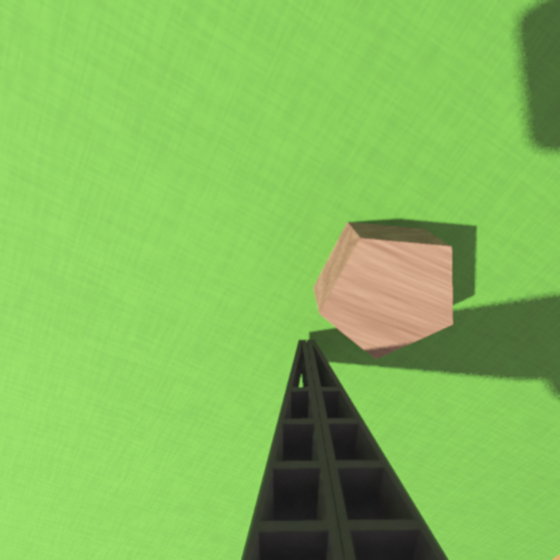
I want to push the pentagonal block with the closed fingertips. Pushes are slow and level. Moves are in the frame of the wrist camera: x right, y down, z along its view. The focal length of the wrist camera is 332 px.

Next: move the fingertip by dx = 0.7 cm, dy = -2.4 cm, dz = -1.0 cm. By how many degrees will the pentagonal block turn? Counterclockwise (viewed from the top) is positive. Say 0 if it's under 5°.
-28

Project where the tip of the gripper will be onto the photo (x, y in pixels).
(330, 289)

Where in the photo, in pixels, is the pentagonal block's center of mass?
(382, 286)
